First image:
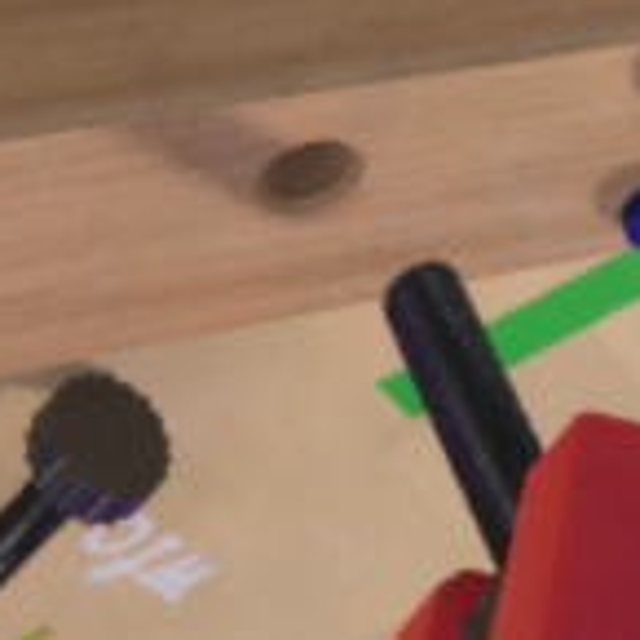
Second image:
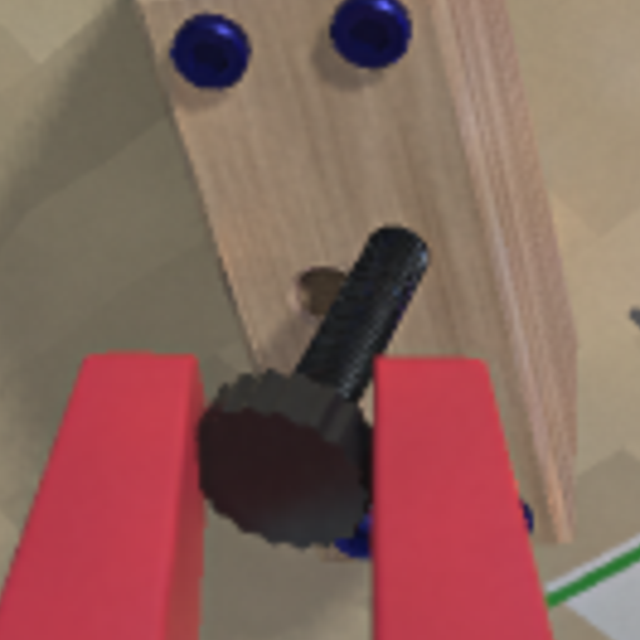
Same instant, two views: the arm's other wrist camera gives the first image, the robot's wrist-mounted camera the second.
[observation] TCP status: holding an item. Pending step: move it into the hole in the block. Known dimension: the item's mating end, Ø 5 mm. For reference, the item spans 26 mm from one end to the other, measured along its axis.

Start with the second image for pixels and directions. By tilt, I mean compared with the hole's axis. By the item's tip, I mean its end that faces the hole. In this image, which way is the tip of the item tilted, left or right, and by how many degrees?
Right, 10.9 degrees
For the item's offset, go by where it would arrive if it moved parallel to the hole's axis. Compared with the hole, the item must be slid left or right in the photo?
Left
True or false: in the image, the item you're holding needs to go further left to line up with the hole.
True
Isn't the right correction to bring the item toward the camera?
No
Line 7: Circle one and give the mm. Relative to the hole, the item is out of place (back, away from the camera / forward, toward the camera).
Forward, toward the camera, 8.8 mm
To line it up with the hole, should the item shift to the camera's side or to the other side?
the other side
